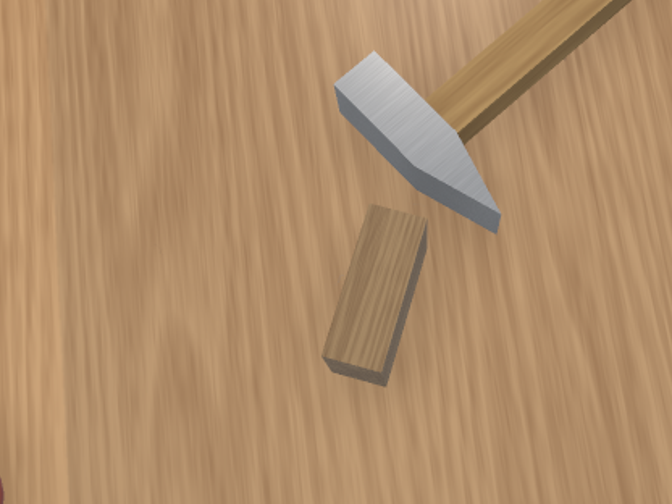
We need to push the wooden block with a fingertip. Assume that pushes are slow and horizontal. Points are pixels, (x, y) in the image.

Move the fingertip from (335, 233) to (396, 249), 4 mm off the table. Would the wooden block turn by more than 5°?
Yes
